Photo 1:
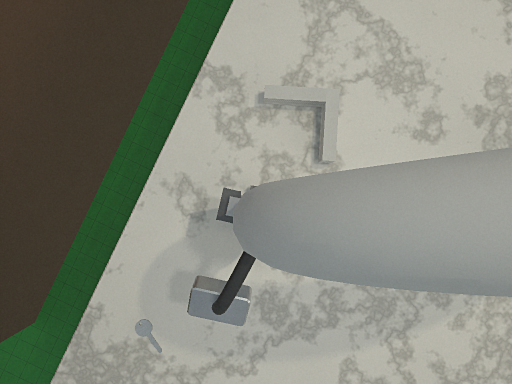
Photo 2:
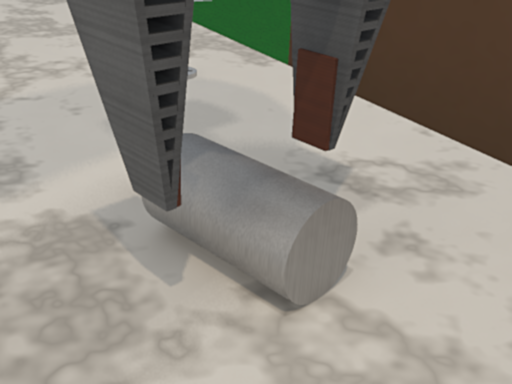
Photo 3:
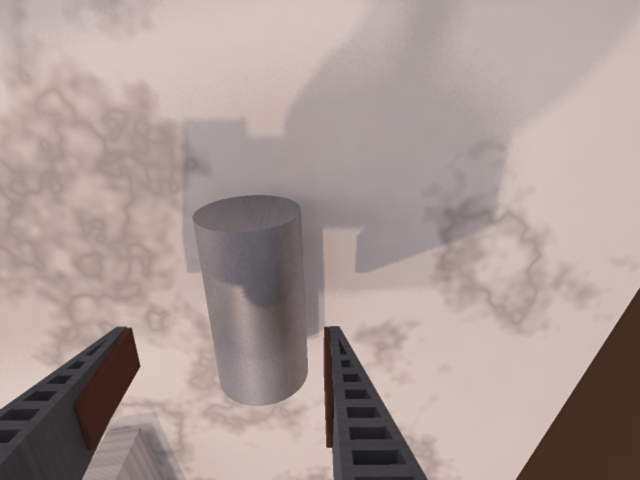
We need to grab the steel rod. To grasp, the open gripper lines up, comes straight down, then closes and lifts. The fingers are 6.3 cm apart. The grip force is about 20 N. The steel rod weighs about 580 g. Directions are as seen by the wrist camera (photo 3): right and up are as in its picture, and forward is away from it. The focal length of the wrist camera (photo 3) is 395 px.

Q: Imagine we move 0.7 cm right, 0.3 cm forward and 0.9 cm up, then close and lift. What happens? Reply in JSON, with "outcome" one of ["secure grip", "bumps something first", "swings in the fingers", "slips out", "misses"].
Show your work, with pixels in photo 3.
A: Open fingertips: [162, 317] and [344, 316]
Their height above the table: 3.3 cm
Way in: clear.
The fingers overlap it by 0.4 cm from their tips.
They meet a corner or a slope.
That's too steep for friction to hold.
Answer: {"outcome": "slips out"}

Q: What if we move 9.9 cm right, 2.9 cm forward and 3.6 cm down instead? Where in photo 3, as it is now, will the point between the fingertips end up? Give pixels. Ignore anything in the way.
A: [486, 413]

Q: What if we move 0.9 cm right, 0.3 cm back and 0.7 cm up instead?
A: [257, 326]
